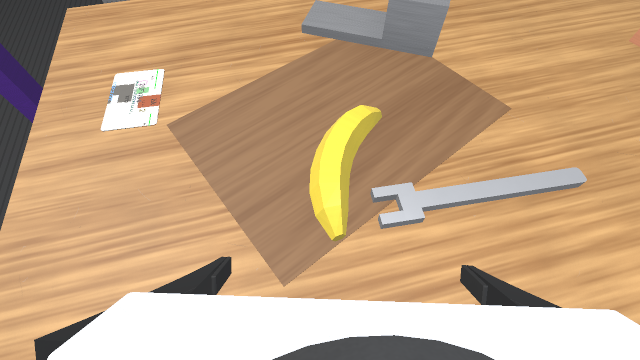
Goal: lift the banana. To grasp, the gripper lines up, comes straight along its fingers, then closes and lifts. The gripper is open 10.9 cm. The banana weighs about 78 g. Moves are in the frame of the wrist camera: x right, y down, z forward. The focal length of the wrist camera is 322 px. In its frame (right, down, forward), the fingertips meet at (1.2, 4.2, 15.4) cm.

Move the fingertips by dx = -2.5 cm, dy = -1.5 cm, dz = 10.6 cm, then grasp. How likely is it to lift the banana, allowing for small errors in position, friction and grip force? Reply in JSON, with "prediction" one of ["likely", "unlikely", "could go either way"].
{"prediction": "could go either way"}

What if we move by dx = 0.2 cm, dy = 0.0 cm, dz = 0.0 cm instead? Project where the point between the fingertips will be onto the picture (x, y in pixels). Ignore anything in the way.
(348, 268)

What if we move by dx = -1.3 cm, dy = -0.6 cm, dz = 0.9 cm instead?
(318, 251)
